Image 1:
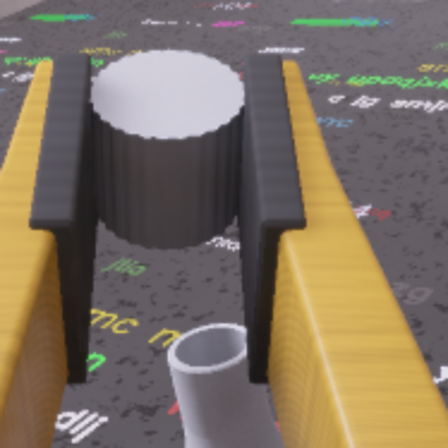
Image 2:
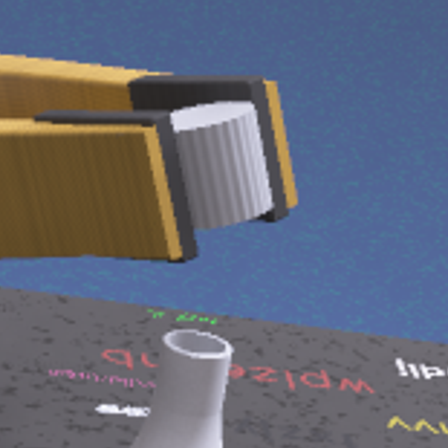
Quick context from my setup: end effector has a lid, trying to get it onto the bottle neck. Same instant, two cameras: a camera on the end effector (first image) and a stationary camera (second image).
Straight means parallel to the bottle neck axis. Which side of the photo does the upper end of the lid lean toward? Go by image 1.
The right.
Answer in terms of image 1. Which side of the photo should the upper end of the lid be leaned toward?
The left.
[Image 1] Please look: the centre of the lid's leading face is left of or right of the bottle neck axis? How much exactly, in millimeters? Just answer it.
1.5 mm left
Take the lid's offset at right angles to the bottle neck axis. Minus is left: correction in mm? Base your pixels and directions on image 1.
1.5 mm
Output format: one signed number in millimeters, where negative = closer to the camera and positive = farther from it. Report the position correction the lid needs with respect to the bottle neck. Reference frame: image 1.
1.2
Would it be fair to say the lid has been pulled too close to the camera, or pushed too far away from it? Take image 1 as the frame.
pulled
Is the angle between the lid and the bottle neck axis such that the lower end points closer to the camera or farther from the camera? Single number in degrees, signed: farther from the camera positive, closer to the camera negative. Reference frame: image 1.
+18
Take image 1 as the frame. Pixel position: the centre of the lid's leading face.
(167, 201)
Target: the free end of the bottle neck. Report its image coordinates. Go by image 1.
(211, 346)
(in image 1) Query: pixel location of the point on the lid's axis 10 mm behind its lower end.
(167, 143)
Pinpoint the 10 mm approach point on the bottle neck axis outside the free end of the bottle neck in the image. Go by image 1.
(198, 287)
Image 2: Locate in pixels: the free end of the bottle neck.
(197, 343)
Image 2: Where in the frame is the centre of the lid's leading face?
(219, 214)
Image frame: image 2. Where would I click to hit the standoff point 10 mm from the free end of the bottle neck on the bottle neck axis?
(206, 293)
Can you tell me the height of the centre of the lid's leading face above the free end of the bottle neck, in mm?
24.7
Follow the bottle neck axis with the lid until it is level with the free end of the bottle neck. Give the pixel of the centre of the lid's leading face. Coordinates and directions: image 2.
(197, 339)
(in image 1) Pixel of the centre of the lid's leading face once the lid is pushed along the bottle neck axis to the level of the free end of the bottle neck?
(201, 352)
